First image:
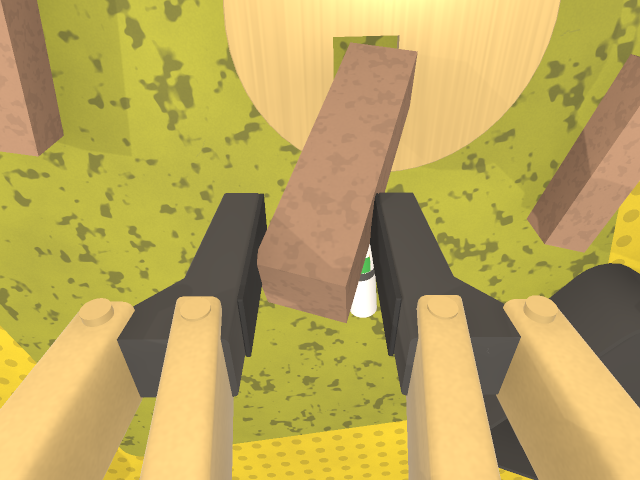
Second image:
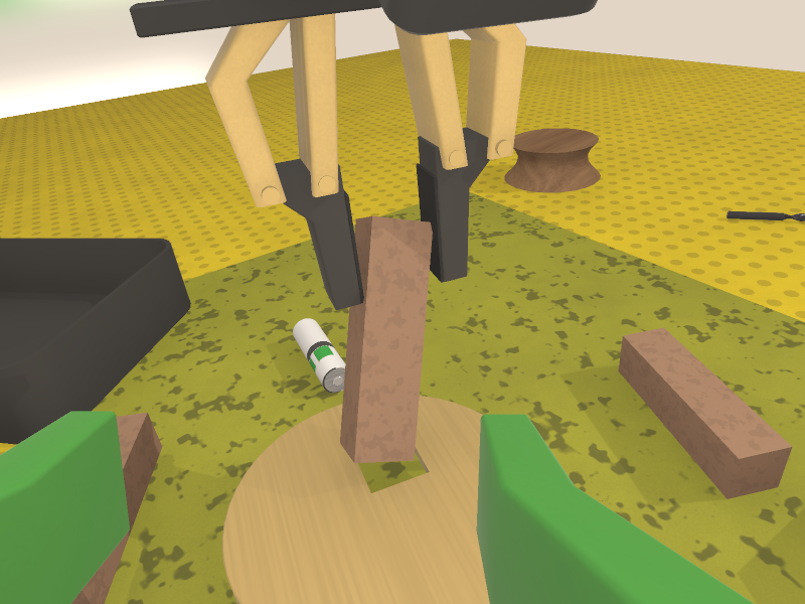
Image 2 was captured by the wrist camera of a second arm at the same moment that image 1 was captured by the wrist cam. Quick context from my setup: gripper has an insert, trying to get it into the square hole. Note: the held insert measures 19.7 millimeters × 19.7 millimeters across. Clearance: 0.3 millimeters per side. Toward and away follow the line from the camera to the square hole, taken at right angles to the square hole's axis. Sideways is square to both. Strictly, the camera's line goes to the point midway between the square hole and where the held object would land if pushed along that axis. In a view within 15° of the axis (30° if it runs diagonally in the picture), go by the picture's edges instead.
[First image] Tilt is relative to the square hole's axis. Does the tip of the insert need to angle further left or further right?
Further left
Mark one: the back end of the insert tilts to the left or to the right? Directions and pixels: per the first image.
left
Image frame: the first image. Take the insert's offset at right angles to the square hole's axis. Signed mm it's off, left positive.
-4 mm
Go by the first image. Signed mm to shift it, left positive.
4 mm
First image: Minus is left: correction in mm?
-4 mm
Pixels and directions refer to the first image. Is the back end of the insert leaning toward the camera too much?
No
